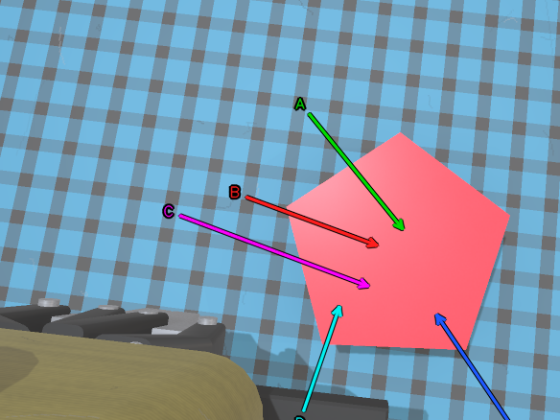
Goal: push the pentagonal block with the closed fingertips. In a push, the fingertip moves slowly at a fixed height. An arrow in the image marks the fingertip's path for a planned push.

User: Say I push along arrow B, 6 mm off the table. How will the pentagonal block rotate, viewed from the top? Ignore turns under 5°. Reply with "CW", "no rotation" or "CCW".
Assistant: no rotation
